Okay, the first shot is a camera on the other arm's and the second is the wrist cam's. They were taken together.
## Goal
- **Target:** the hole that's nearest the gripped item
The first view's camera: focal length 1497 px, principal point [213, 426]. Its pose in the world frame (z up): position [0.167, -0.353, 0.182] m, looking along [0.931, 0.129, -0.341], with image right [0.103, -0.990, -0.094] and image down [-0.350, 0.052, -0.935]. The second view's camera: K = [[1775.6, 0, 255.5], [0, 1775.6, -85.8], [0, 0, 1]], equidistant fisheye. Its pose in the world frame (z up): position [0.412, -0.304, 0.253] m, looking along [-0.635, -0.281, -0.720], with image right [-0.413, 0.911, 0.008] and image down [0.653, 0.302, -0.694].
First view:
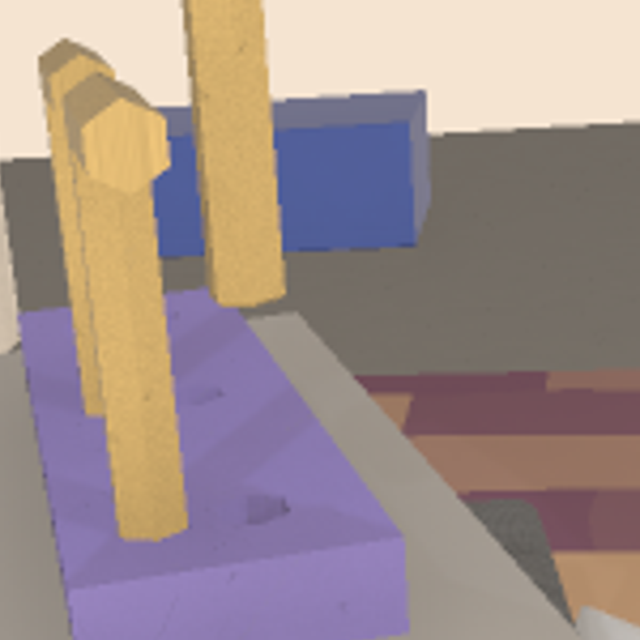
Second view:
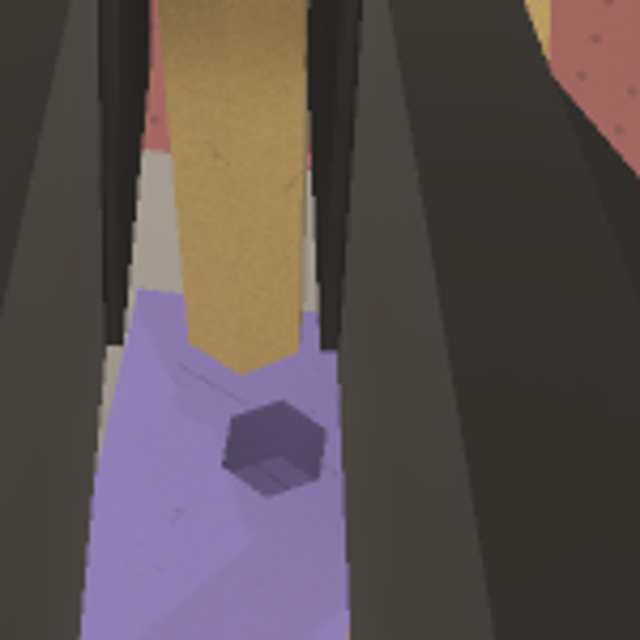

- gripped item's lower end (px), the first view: [247, 299]
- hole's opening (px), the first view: [252, 509]
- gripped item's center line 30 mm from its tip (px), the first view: [226, 52]
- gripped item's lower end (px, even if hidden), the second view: [247, 323]
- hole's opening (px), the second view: [274, 448]
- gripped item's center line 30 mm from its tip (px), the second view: [239, 103]
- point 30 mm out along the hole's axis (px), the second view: [281, 275]
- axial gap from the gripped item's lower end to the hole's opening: 27.0 mm
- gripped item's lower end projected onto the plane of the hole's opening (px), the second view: [245, 472]
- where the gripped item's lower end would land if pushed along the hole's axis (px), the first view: [264, 498]
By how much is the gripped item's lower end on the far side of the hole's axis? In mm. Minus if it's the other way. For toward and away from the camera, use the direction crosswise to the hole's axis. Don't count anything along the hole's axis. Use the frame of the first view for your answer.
3.2
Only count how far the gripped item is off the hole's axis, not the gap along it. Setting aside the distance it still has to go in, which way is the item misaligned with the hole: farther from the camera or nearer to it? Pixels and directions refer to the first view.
Farther
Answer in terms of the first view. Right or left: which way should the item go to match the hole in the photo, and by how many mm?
Left, 1.7 mm
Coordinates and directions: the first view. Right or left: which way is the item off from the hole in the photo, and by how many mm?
Right, 1.7 mm
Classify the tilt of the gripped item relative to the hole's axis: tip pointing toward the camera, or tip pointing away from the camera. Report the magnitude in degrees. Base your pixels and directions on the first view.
toward, 3 degrees
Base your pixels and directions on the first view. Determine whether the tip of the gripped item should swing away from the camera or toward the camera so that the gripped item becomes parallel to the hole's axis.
away
